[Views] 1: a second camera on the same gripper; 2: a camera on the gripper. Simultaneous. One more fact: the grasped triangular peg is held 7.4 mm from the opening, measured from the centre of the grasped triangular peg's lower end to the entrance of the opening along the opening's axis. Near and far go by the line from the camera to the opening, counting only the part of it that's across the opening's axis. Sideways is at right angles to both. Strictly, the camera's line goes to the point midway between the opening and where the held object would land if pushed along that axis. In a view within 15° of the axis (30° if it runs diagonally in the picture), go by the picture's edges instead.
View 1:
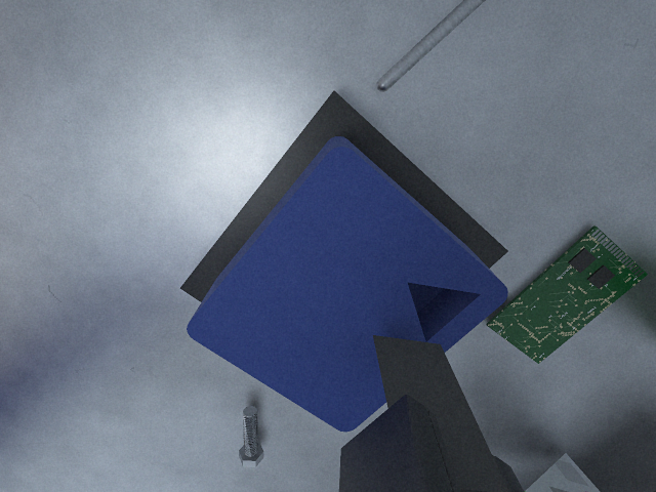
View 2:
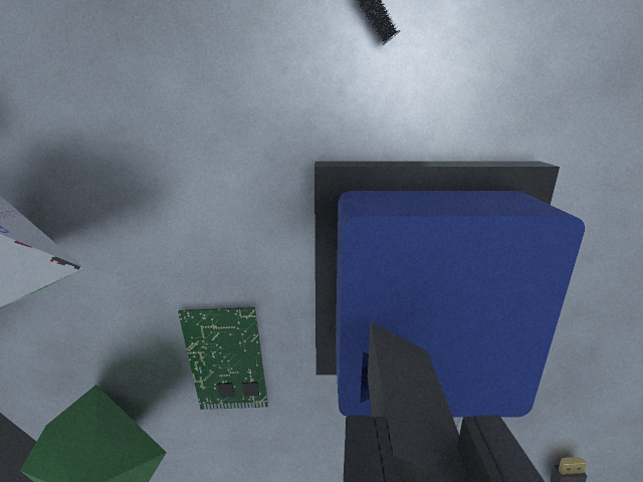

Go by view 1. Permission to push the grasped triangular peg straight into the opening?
Not yet. Tilt the grasped triangular peg's tail end 2° toward the camera, pivoting on its leading end. Move the grasped triangular peg 17.6 mm right and 8.3 mm toward the camera. Then slide it straight in.
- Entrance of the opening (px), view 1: (438, 307)
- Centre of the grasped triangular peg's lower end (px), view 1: (401, 355)
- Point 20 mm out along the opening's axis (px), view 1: (457, 343)
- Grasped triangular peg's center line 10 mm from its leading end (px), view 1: (408, 377)
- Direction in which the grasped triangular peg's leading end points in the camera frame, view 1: [-0.02, -0.40, 0.92]
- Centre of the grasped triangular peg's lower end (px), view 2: (388, 350)
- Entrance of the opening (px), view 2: (380, 378)
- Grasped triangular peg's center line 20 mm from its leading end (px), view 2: (398, 394)
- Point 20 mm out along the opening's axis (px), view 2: (389, 421)
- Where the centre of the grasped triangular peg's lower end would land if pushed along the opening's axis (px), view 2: (384, 337)
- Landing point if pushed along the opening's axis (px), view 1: (397, 342)
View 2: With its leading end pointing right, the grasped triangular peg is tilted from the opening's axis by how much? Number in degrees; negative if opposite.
+2
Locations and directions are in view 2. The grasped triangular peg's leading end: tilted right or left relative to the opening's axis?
Right
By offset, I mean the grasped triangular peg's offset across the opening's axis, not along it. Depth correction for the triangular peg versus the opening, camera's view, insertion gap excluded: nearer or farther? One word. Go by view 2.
farther
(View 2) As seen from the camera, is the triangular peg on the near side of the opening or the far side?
near
